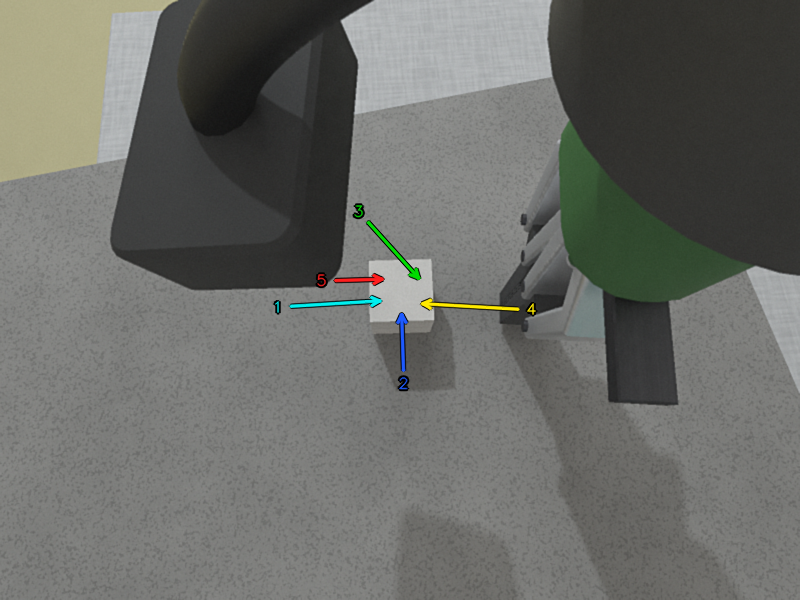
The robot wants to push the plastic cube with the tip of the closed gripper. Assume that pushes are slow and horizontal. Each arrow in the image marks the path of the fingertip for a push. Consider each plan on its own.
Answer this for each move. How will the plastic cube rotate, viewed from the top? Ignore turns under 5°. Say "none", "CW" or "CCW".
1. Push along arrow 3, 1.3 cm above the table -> CW
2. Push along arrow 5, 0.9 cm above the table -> CW
